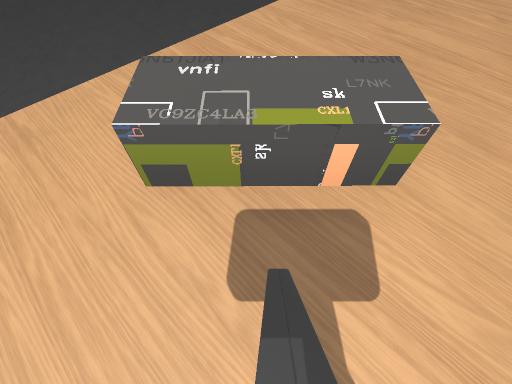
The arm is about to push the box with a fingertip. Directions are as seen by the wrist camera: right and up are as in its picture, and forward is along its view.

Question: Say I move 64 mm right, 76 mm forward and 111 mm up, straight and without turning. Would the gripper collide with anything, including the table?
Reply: Yes.

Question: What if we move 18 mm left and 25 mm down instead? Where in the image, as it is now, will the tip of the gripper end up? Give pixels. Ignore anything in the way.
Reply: (236, 331)

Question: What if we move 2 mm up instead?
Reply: (277, 269)
